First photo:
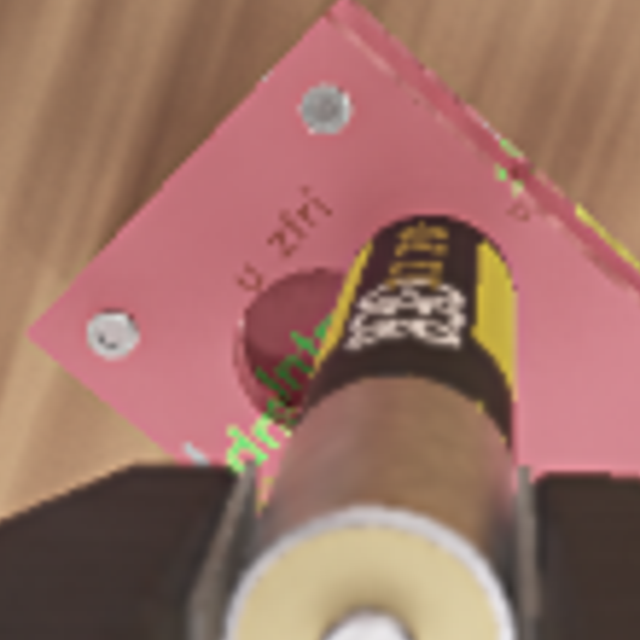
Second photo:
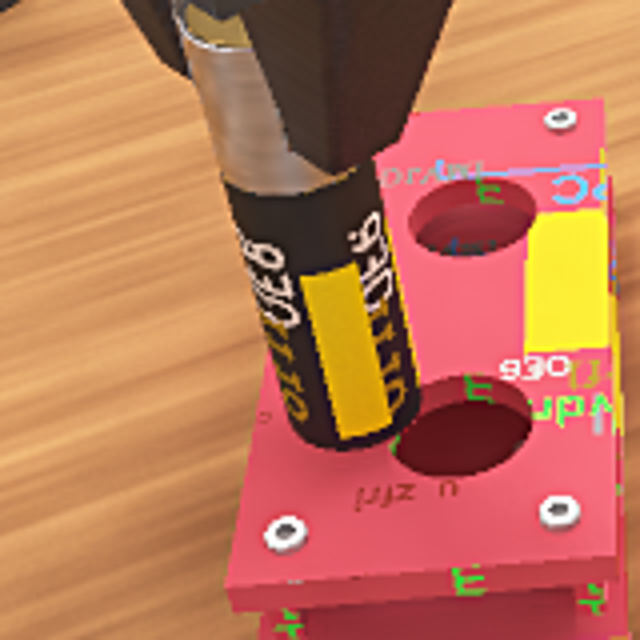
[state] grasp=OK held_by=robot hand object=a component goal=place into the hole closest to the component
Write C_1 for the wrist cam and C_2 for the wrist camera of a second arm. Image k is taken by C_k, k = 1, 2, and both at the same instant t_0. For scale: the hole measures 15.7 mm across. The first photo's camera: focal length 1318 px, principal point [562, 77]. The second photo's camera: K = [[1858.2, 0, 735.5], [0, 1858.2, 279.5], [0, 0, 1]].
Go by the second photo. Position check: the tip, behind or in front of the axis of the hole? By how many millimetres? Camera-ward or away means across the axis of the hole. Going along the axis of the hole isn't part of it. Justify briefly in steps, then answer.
The second photo: tip at [356, 405], hole at [460, 424]
The first photo: tip at [430, 292], hole at [323, 354]
Let g be the gap along the axis, d the offset away from the second photo's camera, and s the offset to the right in the second photo
s ≈ -10.1 mm
In the second photo it looks 4.2 mm out along the axis: 0.72 g + 0.69 d + 0.02 s = 4.2
In the first photo it looks 7.0 mm across the axis (right is positive): 0.98 d - 0.21 s = 7.0
Solving: g = 1.3 mm, d = 5.0 mm
Final answer: Behind, 5.0 mm
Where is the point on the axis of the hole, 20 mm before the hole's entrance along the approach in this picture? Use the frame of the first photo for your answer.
[286, 462]
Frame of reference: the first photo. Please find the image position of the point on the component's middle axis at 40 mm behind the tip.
[387, 540]
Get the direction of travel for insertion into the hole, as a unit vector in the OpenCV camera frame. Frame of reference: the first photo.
[-0.04, -0.19, 0.98]
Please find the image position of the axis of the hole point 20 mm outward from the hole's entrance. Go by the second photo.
[431, 281]
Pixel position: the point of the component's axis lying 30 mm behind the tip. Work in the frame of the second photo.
[302, 182]
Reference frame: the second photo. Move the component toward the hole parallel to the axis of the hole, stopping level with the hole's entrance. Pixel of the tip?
[358, 415]
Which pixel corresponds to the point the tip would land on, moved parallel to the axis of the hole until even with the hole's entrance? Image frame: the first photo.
[431, 287]
